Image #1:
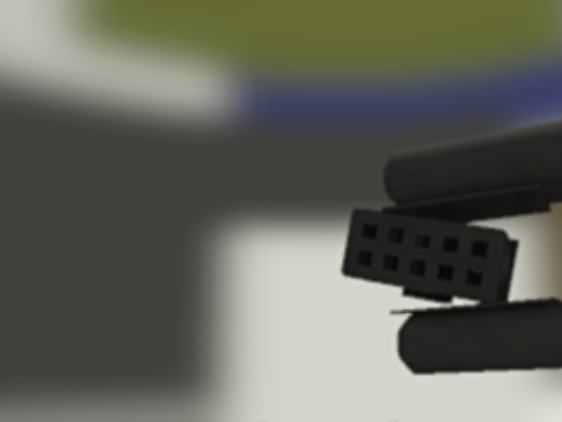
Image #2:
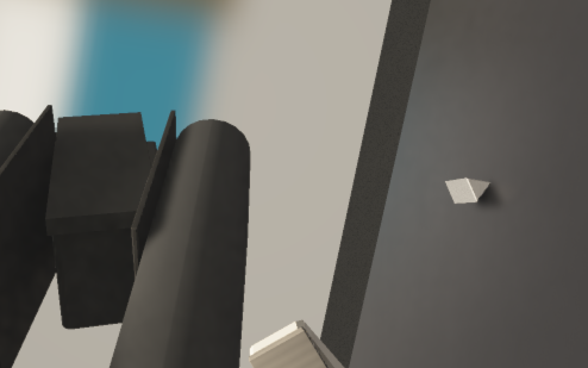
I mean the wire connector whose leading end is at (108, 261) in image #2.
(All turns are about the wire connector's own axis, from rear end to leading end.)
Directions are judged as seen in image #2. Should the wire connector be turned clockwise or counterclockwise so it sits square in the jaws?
clockwise
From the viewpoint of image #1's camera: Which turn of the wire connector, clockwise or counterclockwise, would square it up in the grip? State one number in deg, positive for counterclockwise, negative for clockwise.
16
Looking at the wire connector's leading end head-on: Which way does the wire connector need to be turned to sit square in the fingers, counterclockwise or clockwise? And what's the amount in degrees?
counterclockwise, 16°
